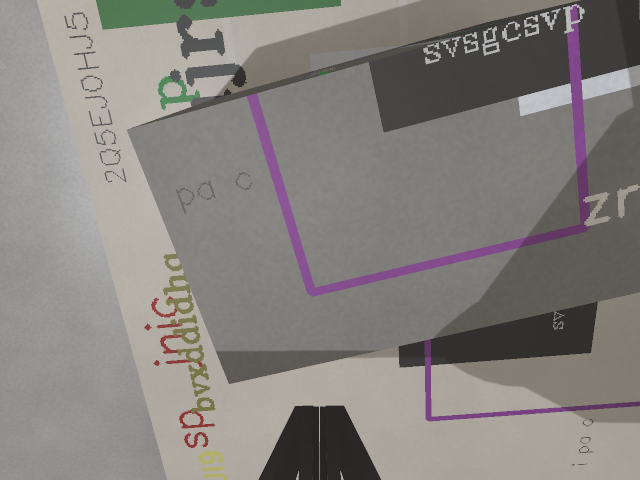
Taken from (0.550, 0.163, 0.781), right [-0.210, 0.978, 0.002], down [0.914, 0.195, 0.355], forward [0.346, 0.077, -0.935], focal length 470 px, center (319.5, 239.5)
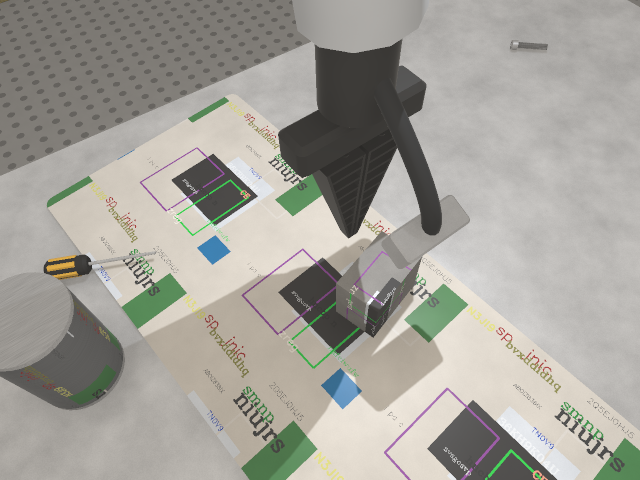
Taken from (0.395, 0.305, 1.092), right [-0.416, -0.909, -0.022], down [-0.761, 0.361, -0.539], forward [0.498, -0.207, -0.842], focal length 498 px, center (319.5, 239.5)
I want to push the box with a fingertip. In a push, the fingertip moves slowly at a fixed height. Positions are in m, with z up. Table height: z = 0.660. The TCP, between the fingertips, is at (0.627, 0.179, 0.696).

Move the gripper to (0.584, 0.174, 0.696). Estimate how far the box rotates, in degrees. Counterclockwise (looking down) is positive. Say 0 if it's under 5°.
-15

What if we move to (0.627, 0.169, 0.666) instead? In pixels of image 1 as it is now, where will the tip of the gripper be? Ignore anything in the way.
(285, 346)

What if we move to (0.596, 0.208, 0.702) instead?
(495, 353)

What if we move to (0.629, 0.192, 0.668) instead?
(362, 370)
